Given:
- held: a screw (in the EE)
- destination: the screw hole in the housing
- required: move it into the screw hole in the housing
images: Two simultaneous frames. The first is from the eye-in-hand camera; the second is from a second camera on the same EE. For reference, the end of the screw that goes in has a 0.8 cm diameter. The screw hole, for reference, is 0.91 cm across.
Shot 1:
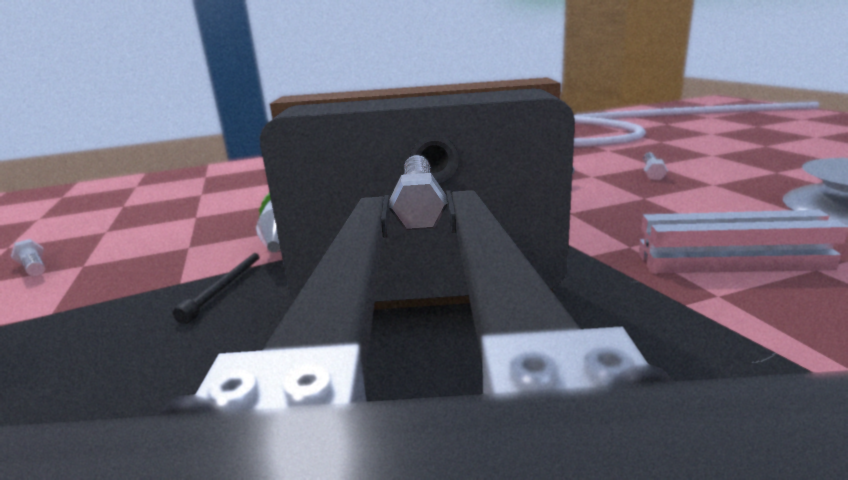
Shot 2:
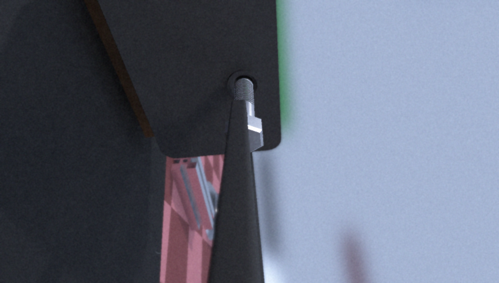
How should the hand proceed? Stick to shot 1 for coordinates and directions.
Shift the screw 5.6 mm to the right. Then push it straight in.
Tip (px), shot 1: [417, 167]
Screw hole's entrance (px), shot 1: [434, 160]
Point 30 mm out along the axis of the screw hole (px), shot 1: [438, 189]
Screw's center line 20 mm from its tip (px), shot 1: [417, 188]
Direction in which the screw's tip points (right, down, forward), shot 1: [-0.02, -0.40, 0.92]
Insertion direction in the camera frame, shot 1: [-0.02, -0.40, 0.92]
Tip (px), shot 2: [243, 86]
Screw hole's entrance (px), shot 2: [243, 85]
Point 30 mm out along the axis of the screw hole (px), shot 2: [244, 127]
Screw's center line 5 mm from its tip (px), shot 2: [243, 92]
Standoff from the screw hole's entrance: 9.2 mm
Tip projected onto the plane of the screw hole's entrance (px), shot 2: [243, 75]
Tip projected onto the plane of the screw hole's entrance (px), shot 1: [416, 160]
